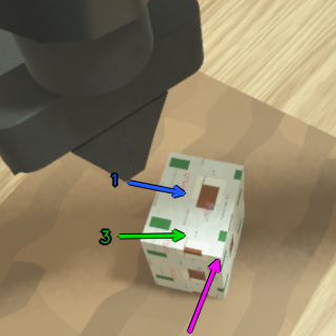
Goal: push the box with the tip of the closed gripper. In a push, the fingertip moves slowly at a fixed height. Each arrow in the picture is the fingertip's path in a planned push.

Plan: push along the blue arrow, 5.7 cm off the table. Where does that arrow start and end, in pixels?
From [129, 182] to [182, 193]

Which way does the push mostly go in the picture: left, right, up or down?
right

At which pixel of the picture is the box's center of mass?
[198, 227]

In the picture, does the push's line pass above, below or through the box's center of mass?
Above it

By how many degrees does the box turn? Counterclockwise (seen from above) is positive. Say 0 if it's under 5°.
-26
